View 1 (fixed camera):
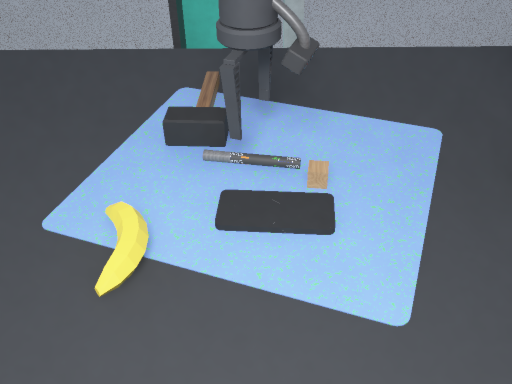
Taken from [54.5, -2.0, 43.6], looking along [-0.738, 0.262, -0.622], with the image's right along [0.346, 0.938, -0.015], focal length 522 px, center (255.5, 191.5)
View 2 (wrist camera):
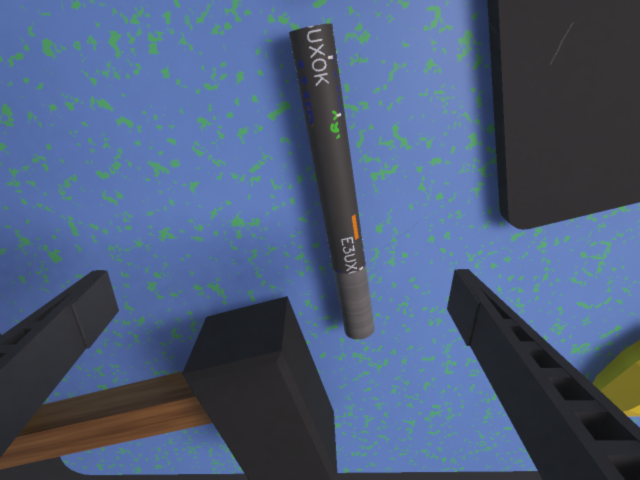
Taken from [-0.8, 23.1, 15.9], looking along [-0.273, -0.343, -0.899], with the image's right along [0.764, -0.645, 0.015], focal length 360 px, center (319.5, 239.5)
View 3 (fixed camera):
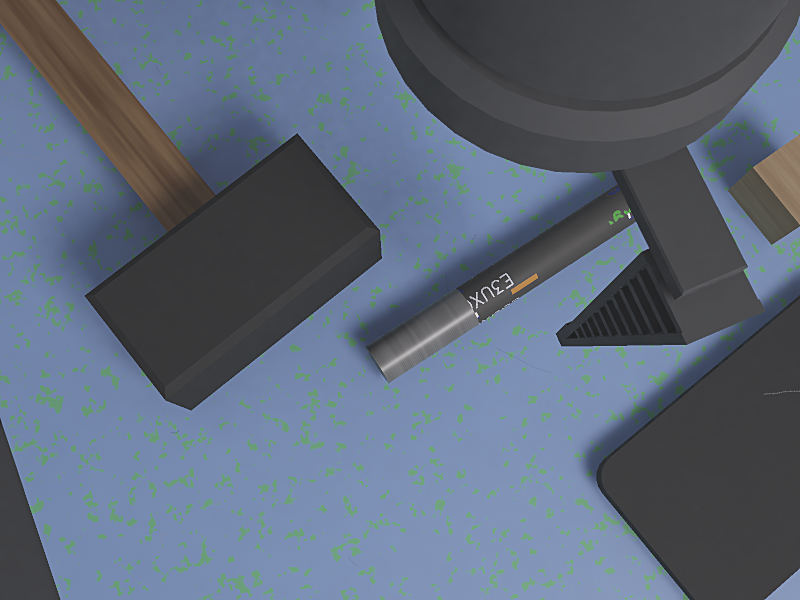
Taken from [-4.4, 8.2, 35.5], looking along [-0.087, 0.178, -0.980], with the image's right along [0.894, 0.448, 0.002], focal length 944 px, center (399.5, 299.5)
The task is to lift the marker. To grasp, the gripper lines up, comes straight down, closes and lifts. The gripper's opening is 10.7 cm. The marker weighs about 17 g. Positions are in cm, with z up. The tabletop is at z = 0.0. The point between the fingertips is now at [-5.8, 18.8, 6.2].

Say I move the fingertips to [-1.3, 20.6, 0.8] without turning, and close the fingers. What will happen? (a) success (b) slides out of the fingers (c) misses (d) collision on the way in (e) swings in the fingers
a

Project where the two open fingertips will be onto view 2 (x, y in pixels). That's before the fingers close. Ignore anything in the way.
[211, 126] and [476, 126]

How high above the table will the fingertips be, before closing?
0.8 cm

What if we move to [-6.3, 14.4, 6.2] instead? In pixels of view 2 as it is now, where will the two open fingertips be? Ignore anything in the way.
[207, 376] and [500, 373]

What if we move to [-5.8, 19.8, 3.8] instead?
[125, 237] and [414, 236]

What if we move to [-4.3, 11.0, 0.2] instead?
[311, 305] and [511, 304]
